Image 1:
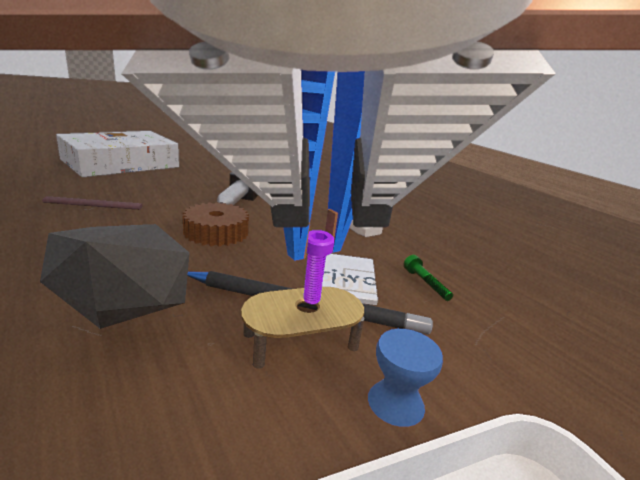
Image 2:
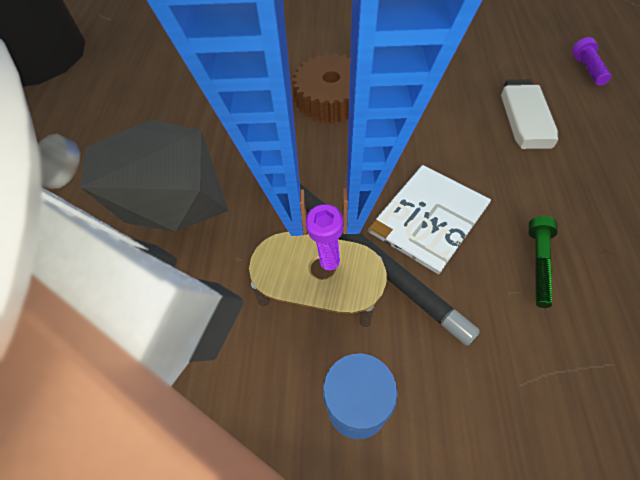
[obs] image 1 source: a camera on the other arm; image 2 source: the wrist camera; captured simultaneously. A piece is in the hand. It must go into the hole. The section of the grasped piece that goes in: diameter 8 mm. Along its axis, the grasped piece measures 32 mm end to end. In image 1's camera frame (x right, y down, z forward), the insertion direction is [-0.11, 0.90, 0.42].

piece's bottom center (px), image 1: (311, 298)
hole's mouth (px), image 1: (307, 305)
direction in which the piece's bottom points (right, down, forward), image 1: [-0.11, 0.87, 0.48]
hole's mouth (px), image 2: (322, 267)
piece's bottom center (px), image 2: (330, 261)
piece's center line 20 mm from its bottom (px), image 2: (326, 236)
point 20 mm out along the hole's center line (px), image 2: (320, 240)
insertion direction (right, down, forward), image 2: [0.04, 0.54, 0.84]
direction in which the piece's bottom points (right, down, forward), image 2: [0.08, 0.49, 0.87]
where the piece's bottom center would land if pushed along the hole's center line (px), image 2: (330, 263)
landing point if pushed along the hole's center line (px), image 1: (311, 301)

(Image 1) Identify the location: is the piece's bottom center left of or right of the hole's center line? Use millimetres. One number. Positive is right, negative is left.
2

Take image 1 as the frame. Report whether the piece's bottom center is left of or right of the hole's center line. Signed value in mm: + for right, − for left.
2

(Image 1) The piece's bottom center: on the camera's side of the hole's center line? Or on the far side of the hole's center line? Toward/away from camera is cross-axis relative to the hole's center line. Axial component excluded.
far side

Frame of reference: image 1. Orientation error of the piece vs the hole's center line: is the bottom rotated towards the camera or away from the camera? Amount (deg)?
3.9 degrees away

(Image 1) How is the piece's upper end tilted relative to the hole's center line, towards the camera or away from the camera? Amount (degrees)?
3.9 degrees towards

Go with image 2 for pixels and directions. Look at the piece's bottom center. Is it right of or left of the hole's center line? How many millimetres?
3 mm right

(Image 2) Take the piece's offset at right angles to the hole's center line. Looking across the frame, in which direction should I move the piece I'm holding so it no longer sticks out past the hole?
To the left.

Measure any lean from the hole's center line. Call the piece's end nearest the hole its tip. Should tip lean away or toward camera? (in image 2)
toward

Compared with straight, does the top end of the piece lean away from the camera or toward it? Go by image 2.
toward
